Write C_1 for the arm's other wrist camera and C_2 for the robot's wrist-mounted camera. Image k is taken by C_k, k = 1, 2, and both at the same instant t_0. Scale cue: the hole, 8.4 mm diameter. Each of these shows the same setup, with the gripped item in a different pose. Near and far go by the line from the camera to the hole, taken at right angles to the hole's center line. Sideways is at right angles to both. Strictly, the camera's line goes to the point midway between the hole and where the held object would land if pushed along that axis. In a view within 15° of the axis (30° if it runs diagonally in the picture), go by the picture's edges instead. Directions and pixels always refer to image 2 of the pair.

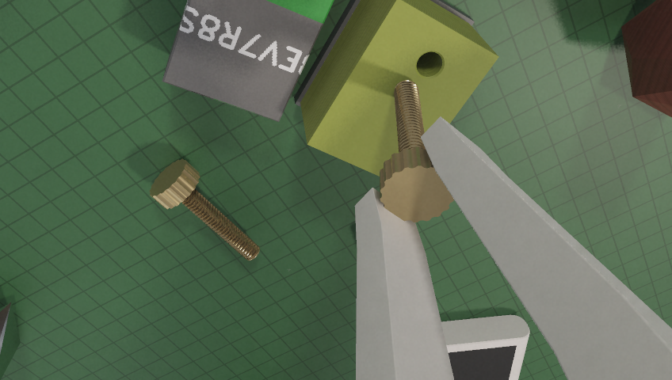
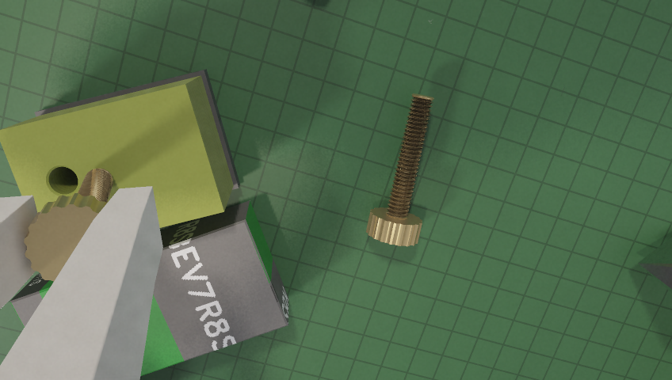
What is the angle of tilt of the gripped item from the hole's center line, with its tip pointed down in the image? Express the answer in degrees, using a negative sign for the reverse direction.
-2
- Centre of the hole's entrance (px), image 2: (62, 181)
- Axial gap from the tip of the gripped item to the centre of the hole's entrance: 0.8 mm

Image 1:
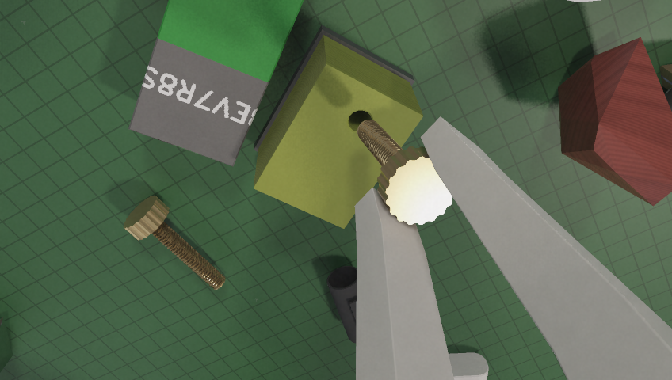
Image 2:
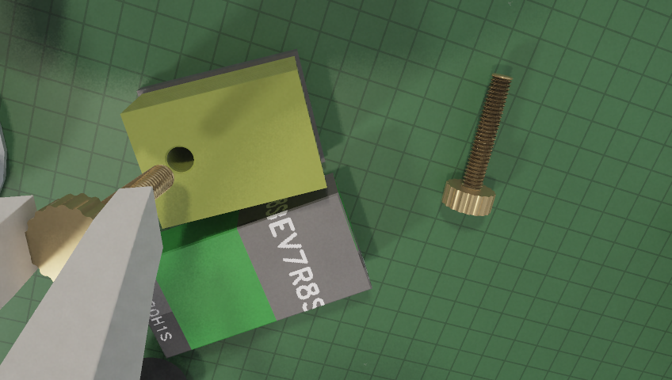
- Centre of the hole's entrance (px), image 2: (180, 160)
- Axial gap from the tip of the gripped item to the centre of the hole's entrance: 13.1 mm

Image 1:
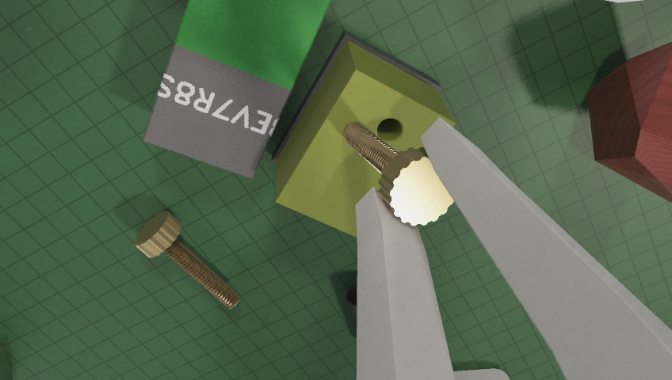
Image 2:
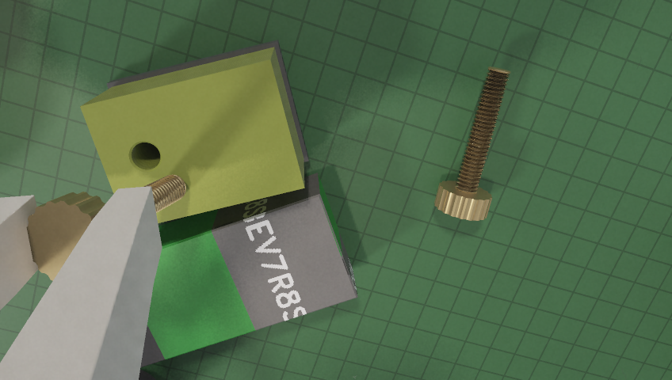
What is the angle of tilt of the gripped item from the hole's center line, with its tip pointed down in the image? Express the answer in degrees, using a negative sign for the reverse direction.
5
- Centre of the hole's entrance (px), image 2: (145, 156)
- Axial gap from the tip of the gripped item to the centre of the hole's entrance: 2.1 mm

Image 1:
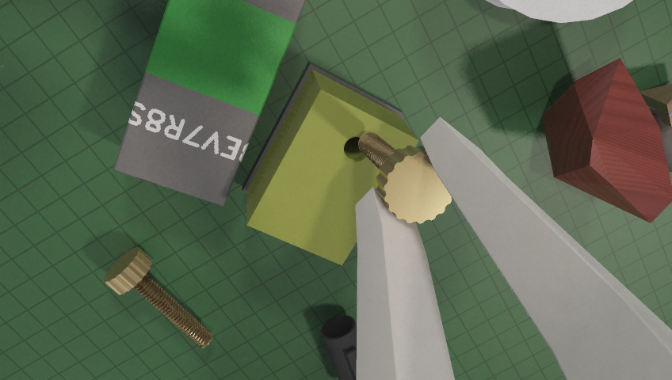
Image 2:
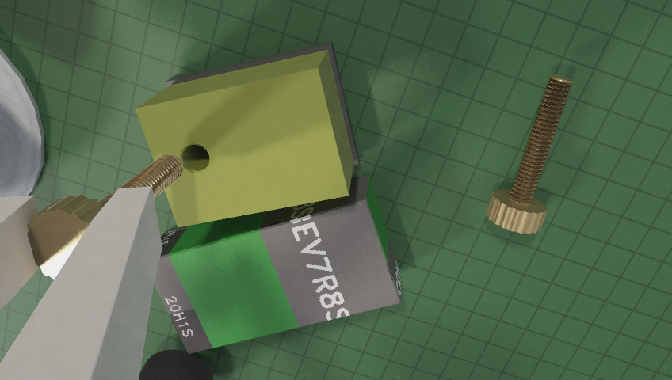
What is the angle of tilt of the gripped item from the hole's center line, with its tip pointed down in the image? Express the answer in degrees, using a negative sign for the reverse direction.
-1
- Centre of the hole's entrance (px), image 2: (195, 158)
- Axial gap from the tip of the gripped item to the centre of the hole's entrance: 6.4 mm
